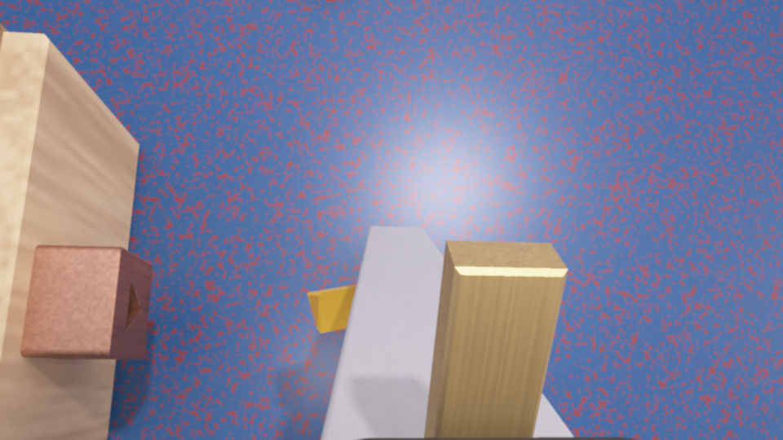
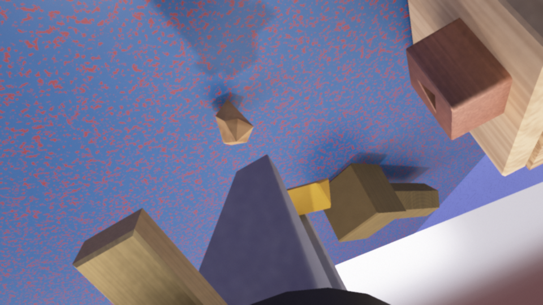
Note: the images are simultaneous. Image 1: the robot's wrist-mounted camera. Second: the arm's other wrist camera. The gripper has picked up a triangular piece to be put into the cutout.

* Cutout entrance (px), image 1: (133,306)
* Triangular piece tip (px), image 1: (314,306)
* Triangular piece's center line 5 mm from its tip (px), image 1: (334,303)
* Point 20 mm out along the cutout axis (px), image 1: (215,307)
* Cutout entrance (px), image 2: (429,96)
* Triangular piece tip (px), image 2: (326,189)
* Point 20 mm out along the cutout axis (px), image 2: (375,125)
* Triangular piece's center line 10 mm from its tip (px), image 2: (300,195)
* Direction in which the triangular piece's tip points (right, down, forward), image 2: [0.84, -0.28, -0.47]
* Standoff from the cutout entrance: 45.0 mm
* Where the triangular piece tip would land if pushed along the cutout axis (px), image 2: (449,122)
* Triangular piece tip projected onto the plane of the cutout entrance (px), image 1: (117,303)

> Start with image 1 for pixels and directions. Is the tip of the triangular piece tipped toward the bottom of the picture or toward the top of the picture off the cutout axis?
Down

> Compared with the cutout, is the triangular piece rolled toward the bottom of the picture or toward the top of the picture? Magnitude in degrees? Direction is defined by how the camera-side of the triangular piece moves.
38.3° down

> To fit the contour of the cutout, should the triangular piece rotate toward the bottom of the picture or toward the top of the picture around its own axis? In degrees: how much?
38.3° up

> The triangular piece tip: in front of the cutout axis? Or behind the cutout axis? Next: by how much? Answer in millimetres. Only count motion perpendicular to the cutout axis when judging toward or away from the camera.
11.9 mm in front

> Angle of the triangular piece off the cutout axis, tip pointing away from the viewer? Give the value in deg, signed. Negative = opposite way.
-19.4

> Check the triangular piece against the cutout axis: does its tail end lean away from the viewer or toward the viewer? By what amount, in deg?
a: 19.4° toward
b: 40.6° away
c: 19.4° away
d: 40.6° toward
c

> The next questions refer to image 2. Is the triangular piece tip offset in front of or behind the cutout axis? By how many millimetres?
5.0 mm in front

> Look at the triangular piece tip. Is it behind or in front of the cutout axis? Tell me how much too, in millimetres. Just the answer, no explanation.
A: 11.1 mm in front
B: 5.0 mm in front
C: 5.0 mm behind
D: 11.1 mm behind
B
